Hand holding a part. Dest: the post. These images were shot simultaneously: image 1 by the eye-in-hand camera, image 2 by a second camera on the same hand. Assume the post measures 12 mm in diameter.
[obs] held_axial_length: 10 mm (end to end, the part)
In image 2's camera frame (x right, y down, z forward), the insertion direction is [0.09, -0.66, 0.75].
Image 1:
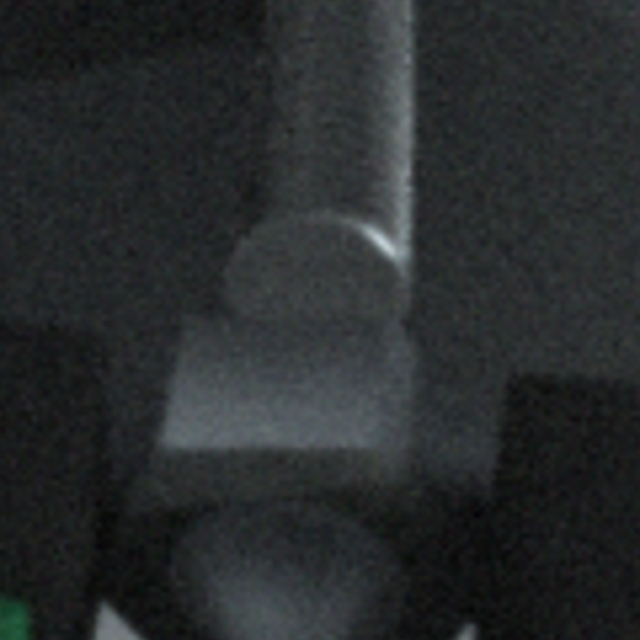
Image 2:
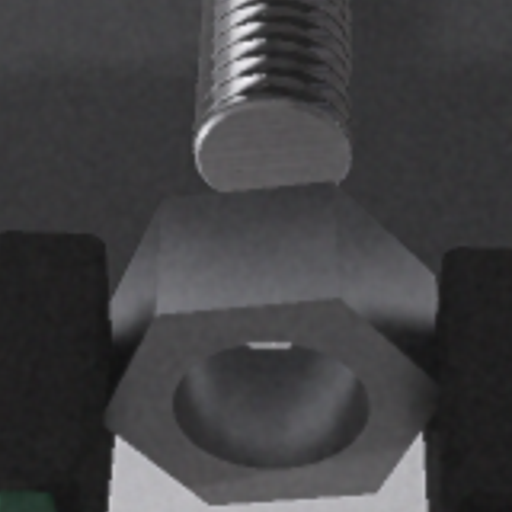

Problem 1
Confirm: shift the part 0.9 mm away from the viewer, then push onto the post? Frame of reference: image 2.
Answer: Not yet. Tilt the part's tail end 3° away from the viewer, pivoting on its leading end. Then make that move, and push it straight on.
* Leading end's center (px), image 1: [304, 443]
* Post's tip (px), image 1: [316, 291]
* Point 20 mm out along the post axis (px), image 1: [297, 523]
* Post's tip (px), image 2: [272, 158]
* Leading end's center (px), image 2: [269, 287]
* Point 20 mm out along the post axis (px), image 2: [267, 383]
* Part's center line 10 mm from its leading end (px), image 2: [270, 405]
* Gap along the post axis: 12.8 mm
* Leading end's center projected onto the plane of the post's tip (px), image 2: [272, 150]
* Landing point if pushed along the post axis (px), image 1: [316, 302]
